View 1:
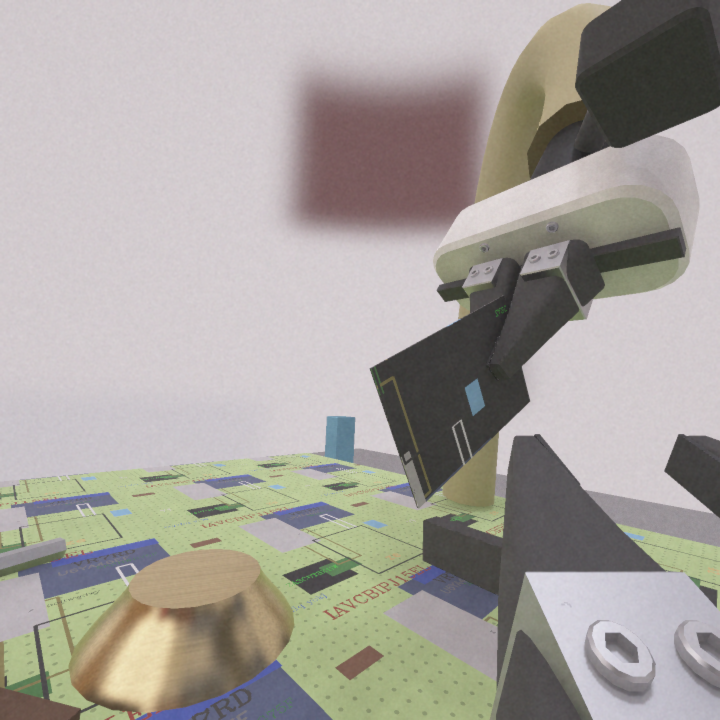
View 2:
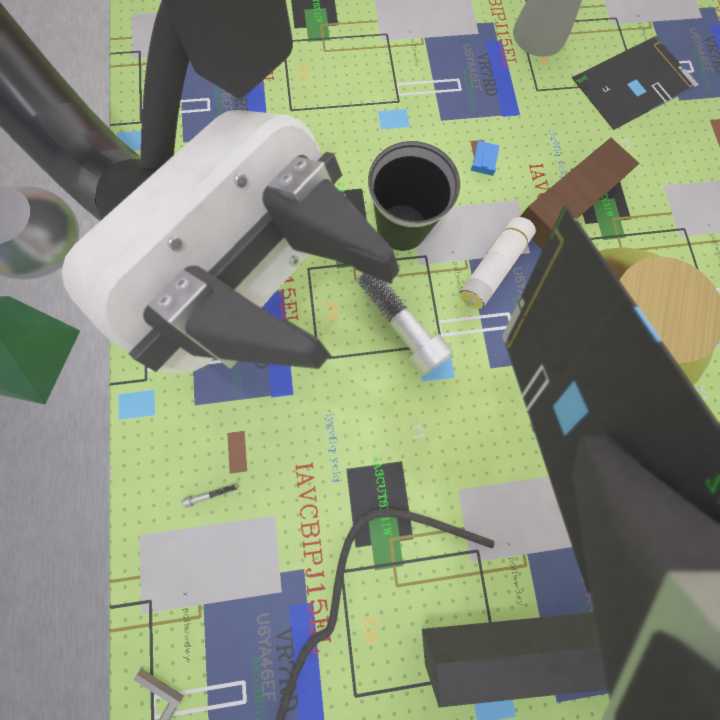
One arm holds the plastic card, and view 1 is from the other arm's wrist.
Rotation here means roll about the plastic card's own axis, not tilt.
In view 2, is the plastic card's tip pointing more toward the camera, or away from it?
Away
